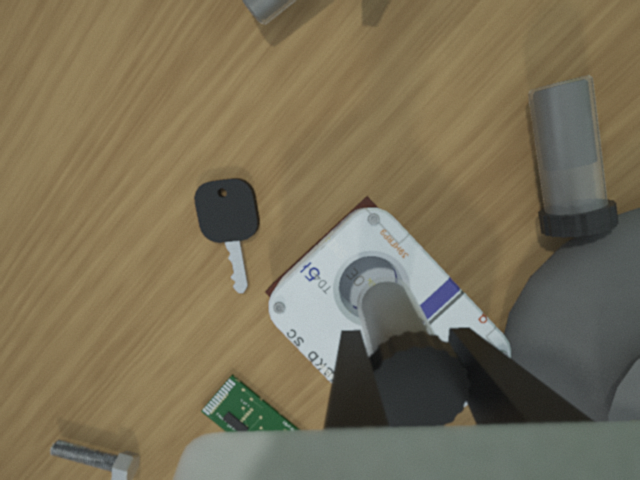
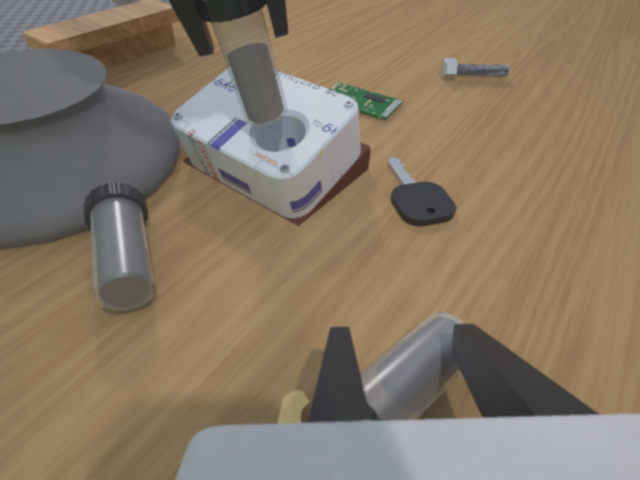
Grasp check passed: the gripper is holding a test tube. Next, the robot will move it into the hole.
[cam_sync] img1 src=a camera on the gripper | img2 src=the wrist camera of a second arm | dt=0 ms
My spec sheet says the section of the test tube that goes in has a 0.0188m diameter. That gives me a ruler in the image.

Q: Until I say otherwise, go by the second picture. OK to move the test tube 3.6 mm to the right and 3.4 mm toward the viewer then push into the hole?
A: No. Swing the test tube's rear end 13° toward the viewer, pivoting on its tip. Then make that move, and push it straight in.

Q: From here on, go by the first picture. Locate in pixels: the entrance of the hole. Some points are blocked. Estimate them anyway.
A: (371, 289)

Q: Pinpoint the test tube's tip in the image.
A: (385, 301)

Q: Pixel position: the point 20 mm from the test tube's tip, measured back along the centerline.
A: (396, 331)

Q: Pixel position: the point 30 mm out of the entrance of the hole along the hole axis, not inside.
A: (382, 308)

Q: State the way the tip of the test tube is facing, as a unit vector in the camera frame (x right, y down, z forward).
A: [-0.02, -0.29, 0.96]

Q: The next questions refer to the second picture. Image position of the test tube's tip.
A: (266, 116)

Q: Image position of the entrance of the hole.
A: (279, 129)

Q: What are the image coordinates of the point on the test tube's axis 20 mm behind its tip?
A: (252, 69)

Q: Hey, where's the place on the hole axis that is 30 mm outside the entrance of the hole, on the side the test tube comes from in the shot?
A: (263, 67)

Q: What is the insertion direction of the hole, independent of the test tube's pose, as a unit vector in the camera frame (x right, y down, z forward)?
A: [0.12, 0.56, 0.82]

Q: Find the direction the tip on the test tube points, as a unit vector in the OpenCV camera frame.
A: [0.19, 0.71, 0.67]

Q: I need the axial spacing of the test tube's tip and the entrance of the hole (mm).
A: 5.8 mm

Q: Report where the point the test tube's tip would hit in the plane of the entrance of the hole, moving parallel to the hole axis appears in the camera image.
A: (269, 126)

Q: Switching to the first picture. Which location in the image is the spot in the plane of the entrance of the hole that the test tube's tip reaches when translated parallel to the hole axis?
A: (382, 298)

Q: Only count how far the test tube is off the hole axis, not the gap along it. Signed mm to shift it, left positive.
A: 3.9 mm
